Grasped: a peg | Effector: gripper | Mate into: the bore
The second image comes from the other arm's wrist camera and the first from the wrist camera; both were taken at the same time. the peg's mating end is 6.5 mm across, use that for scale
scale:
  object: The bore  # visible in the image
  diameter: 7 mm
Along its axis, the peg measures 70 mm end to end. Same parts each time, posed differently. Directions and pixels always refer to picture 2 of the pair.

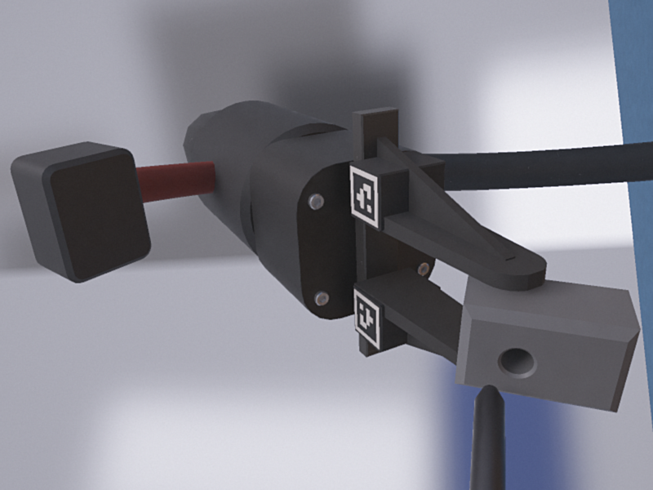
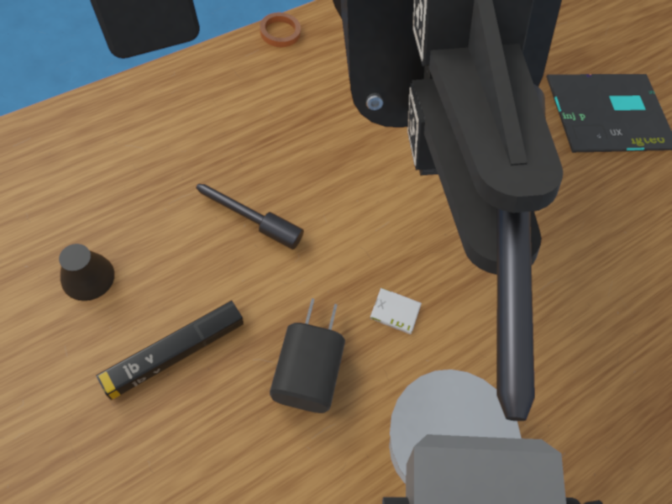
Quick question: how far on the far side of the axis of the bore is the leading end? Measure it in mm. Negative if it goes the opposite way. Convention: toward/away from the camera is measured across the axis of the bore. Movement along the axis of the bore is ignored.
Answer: -3.9
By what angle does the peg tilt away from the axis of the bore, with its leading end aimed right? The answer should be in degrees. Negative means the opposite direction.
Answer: -3
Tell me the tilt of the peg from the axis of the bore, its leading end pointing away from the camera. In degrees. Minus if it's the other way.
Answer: -3
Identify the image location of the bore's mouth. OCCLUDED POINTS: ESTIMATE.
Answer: (478, 444)
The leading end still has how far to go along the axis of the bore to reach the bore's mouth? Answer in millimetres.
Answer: 3.9 mm

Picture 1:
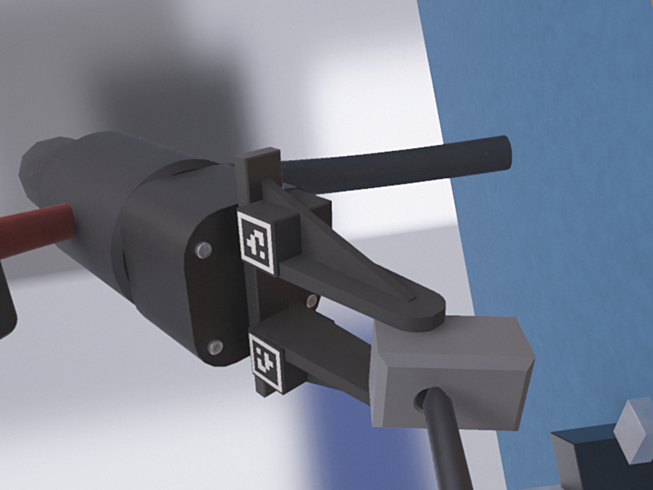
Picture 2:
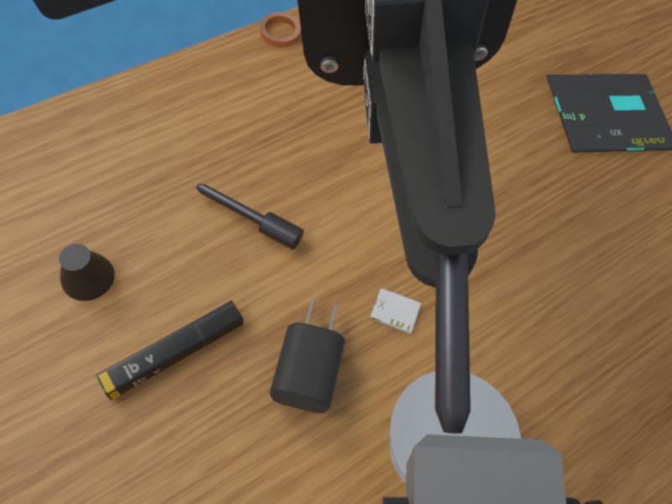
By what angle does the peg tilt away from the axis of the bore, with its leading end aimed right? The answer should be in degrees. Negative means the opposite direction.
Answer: -1
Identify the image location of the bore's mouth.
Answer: (478, 444)
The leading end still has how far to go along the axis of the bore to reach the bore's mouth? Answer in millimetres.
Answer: 1.9 mm

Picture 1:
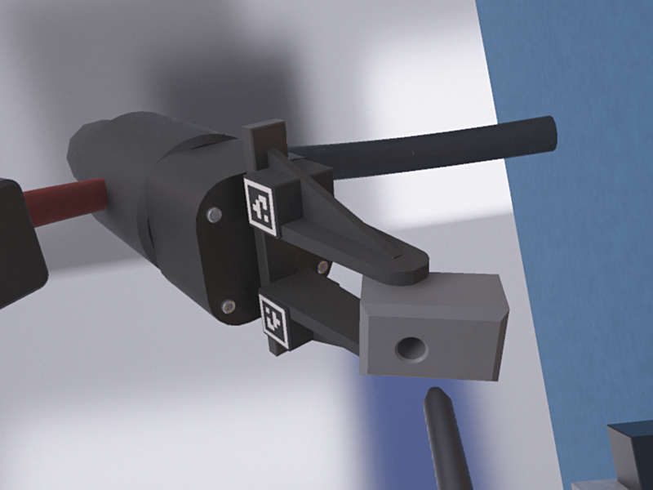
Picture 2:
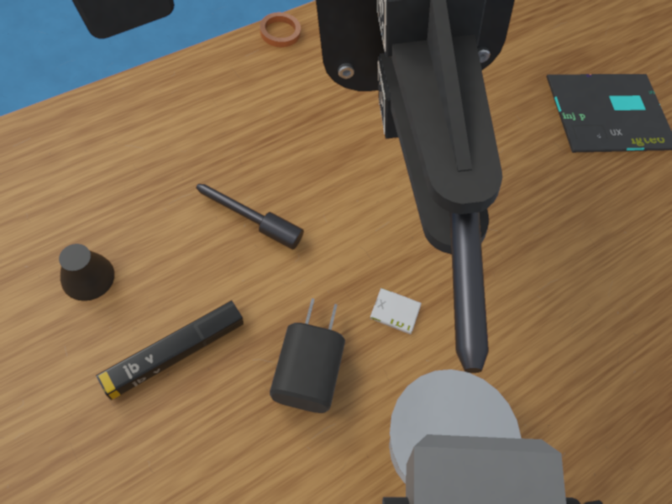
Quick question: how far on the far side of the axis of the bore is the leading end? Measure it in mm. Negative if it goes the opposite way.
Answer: 4.8
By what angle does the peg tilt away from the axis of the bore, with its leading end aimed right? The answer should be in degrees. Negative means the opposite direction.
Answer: 1
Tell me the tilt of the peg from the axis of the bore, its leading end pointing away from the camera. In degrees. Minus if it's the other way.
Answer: -5
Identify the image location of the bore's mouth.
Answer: (478, 444)
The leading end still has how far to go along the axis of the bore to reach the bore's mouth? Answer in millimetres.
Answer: 14.3 mm

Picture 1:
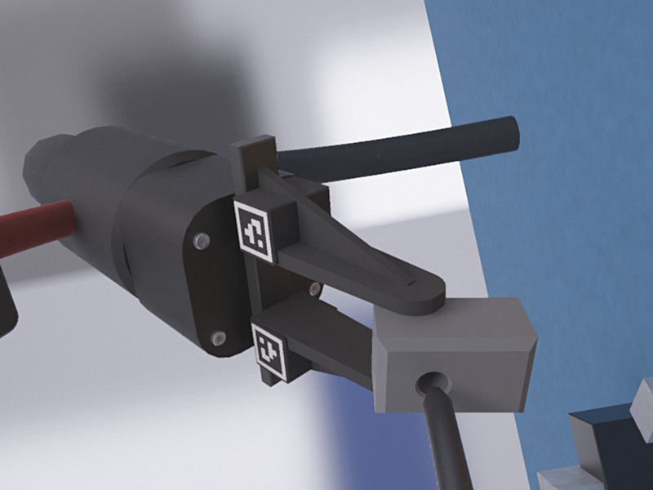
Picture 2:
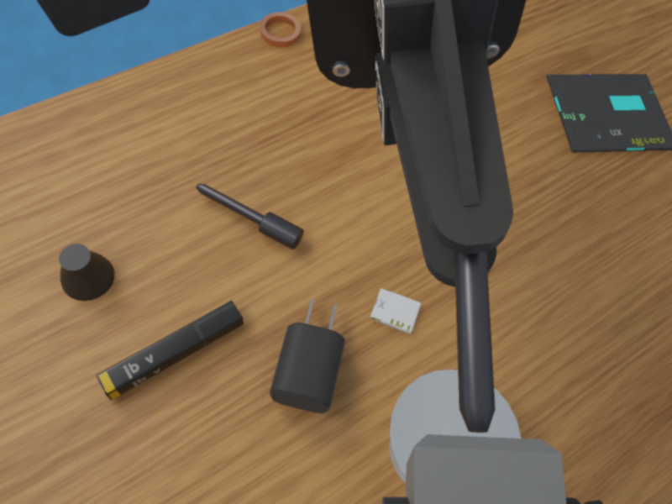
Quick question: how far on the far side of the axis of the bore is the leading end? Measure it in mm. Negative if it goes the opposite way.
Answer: 0.0
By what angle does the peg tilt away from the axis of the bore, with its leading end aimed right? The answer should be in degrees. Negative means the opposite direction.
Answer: 0
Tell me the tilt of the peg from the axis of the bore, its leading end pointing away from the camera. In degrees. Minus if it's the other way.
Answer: 0
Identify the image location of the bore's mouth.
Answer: (478, 444)
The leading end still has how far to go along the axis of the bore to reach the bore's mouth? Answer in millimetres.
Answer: 2.2 mm
